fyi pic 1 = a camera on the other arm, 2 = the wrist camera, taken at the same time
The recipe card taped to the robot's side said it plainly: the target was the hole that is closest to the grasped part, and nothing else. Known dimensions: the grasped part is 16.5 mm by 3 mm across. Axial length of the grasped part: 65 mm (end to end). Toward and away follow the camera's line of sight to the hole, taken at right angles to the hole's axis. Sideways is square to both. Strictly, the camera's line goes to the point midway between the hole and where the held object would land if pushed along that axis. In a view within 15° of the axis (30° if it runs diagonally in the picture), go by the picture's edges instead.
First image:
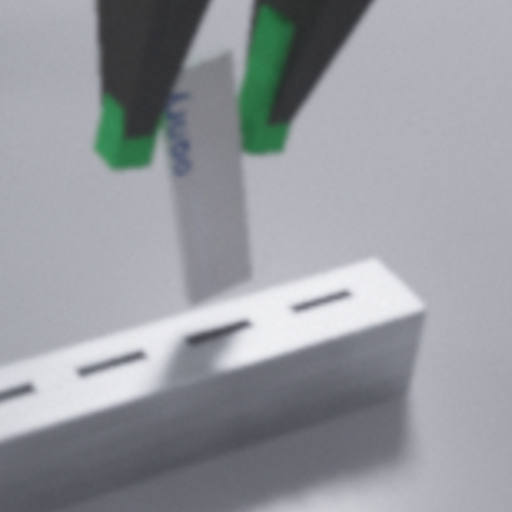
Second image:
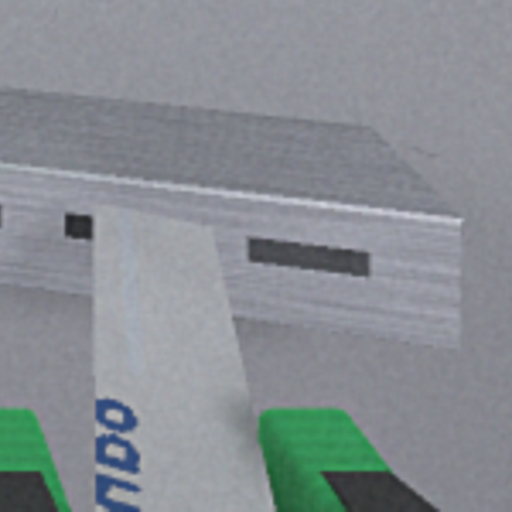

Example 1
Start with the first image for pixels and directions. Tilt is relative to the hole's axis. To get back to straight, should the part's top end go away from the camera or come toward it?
Away

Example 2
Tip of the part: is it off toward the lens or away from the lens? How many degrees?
Away from the lens, 6°

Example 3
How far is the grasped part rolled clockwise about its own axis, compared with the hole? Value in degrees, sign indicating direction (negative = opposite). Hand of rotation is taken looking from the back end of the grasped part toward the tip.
-2

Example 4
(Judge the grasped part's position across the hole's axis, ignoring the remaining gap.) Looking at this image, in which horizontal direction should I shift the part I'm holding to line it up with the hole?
To the right.

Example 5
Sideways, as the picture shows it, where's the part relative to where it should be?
Too far left

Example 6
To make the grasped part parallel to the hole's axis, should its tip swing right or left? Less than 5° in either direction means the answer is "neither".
left

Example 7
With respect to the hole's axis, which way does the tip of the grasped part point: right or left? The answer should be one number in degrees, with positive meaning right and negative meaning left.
9

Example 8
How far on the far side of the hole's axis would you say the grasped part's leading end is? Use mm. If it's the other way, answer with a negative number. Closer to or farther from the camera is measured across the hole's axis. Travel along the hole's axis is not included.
6.4

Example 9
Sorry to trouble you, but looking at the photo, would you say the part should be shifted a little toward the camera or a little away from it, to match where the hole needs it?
toward
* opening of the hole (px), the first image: (219, 331)
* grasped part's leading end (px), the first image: (219, 289)
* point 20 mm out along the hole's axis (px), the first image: (227, 263)
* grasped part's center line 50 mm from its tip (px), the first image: (200, 119)
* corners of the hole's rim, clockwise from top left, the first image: (181, 335), (248, 316), (257, 326), (190, 347)
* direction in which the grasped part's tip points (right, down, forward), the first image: [0.18, 0.80, 0.57]
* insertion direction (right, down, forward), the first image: [0.01, 0.85, 0.52]
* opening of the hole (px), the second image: (121, 232)
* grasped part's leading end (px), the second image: (151, 223)
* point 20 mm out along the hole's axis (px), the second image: (154, 324)
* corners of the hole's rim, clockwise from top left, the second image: (64, 212), (180, 227), (179, 252), (64, 237)
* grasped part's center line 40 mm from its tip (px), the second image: (175, 439)
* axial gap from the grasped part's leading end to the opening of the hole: 6.8 mm
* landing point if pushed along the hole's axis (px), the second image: (140, 197)
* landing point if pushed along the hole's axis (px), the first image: (216, 312)

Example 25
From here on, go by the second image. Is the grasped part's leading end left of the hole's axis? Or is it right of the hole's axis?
right

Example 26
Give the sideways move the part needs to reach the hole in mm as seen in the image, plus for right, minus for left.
-4.8 mm
